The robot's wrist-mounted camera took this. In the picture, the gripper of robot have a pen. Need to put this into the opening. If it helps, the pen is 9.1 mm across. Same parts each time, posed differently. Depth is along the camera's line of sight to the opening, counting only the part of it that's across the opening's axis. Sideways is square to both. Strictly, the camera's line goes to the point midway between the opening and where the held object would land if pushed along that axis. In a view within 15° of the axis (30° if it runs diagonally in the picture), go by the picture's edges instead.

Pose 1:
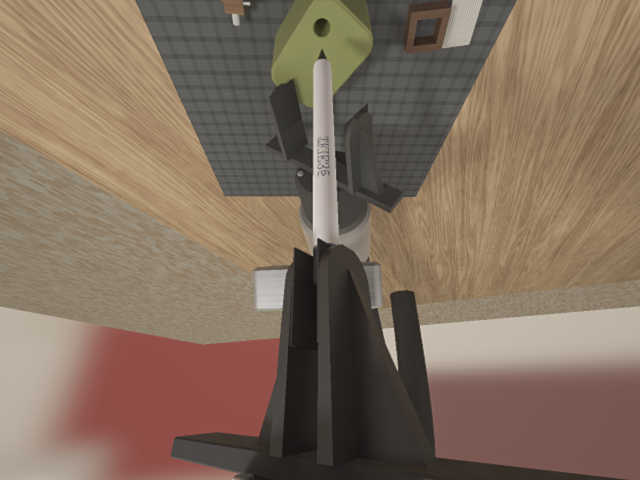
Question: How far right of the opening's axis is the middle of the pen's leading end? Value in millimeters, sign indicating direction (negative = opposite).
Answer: -0.2

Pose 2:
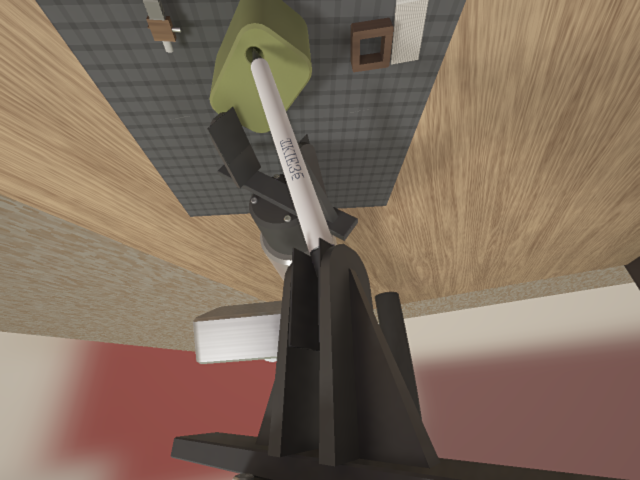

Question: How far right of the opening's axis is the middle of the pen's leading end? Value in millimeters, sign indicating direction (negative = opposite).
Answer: -0.9

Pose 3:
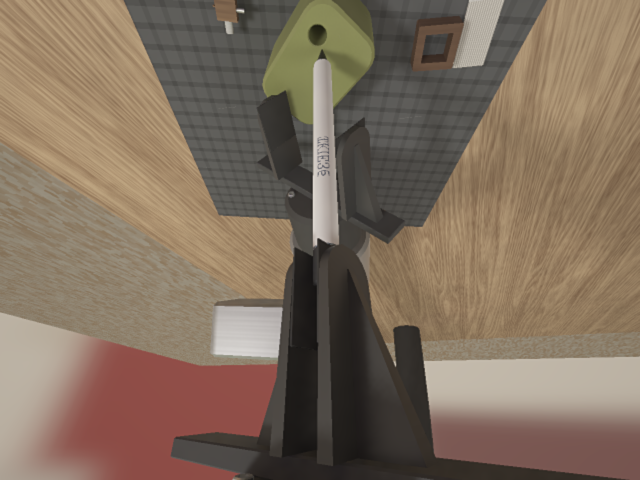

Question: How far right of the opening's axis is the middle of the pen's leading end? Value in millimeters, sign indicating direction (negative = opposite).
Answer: 3.3

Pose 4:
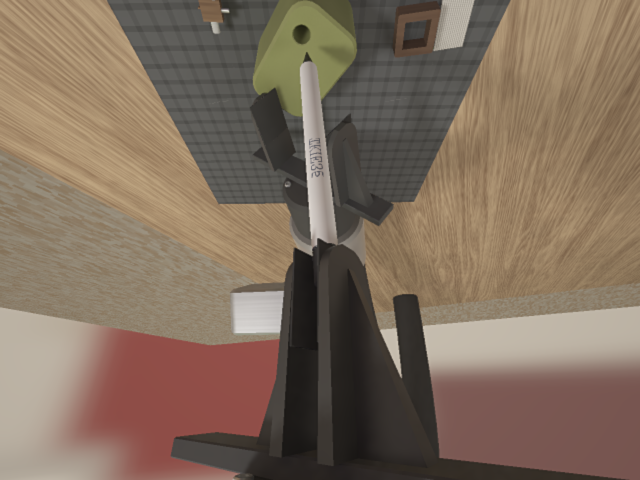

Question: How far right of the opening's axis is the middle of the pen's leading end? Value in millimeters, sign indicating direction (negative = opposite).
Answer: 3.1

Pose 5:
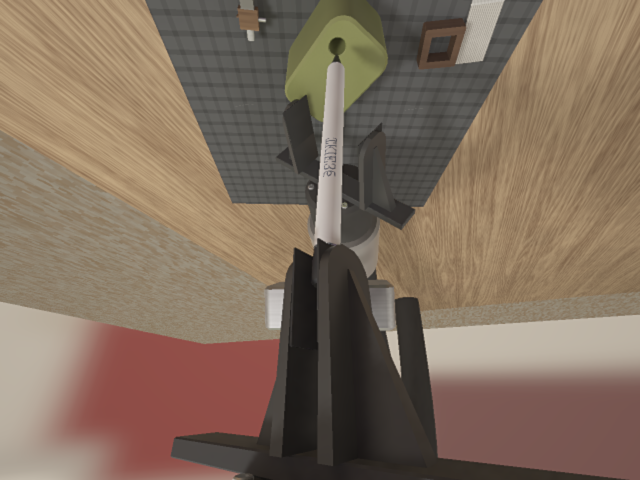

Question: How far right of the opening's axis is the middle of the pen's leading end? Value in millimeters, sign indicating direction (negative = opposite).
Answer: -0.4

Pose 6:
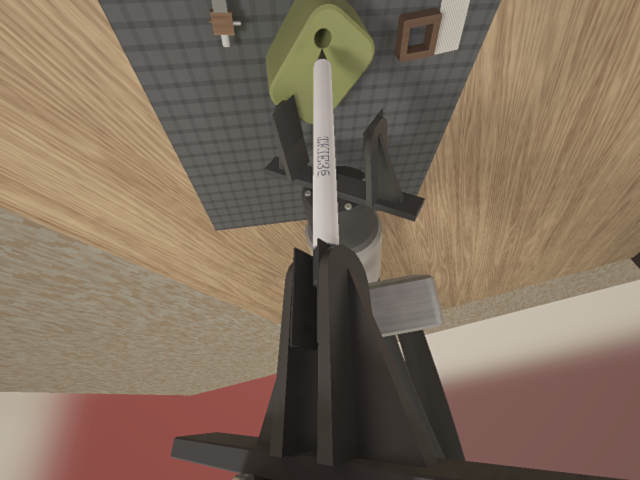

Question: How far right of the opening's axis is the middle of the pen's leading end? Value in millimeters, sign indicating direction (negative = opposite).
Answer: -2.5

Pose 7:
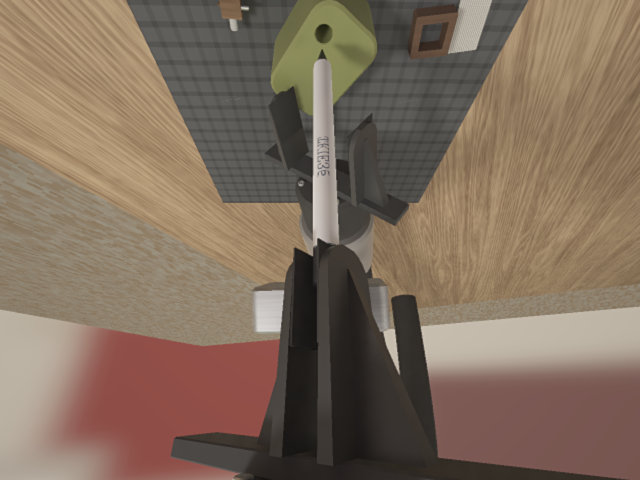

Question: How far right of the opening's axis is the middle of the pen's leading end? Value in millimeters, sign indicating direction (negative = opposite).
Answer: -1.3

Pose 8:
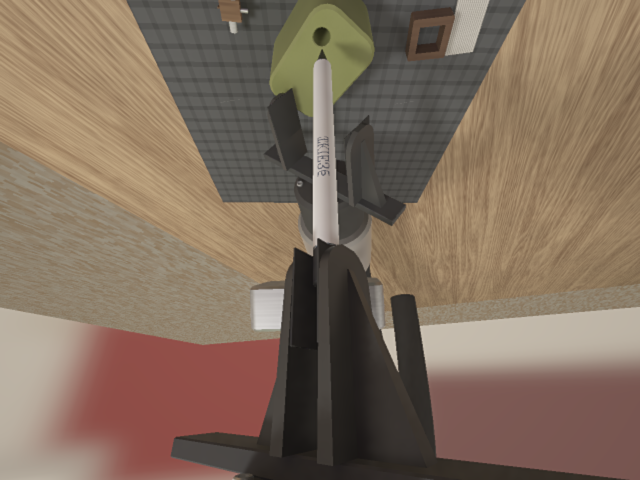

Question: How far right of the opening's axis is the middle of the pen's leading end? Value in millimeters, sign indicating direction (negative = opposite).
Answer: 0.0
